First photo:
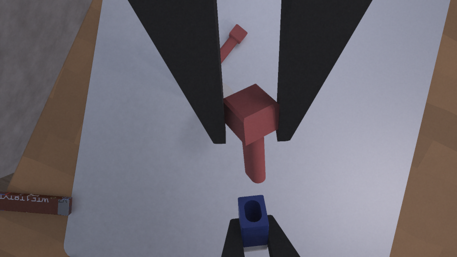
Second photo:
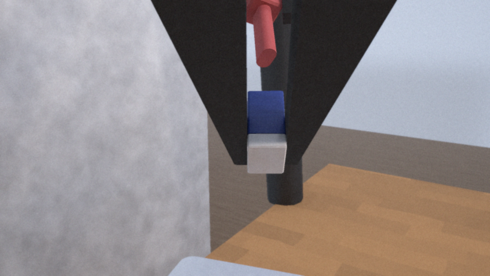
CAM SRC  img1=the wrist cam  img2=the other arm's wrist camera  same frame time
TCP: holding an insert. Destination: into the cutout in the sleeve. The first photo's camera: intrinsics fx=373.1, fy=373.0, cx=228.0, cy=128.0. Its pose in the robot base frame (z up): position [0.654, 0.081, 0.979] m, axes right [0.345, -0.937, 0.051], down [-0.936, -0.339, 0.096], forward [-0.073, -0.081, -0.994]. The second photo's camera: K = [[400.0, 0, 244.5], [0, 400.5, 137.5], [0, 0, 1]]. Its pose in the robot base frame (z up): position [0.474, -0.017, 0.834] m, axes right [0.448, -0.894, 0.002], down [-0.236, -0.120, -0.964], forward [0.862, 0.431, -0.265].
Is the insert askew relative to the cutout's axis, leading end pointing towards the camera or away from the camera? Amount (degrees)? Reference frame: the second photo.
0°
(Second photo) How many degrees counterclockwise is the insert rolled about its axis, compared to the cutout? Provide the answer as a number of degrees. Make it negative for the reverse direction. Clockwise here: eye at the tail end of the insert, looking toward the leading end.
26
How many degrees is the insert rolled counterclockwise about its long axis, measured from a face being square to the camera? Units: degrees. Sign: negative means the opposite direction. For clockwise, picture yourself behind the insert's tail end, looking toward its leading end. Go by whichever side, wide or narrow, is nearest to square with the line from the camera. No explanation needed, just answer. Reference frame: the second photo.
32
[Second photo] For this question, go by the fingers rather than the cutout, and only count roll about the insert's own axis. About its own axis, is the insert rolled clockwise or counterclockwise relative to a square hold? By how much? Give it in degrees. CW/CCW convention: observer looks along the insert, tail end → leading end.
30° counterclockwise
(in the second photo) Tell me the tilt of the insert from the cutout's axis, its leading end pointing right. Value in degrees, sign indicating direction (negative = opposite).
3
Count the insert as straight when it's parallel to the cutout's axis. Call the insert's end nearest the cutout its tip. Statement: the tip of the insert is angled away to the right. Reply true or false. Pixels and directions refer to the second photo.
true
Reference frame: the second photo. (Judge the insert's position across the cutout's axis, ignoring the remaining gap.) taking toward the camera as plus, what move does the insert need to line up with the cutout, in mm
+1 mm
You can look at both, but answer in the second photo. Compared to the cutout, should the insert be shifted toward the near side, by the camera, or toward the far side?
Toward the near side, 1 mm.
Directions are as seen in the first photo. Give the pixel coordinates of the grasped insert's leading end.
[255, 174]
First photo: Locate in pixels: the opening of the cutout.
[252, 210]
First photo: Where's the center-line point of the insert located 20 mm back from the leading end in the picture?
[252, 142]
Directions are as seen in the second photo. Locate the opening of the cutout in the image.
[264, 106]
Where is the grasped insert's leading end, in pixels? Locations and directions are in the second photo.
[266, 58]
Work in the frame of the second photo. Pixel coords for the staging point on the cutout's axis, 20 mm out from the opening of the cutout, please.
[263, 68]
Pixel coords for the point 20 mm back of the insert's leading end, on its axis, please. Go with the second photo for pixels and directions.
[263, 26]
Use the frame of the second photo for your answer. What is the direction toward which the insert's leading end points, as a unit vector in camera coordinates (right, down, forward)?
[0.04, 0.81, -0.58]
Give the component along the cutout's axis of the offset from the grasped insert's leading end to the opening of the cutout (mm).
27
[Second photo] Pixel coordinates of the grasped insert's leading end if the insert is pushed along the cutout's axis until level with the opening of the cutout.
[267, 108]
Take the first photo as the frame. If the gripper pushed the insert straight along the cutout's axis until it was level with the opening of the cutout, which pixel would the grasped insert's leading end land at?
[255, 208]
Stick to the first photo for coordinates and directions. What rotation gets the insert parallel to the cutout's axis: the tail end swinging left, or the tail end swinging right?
right
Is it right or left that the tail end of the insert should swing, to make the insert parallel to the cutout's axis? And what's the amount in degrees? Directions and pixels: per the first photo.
3° right
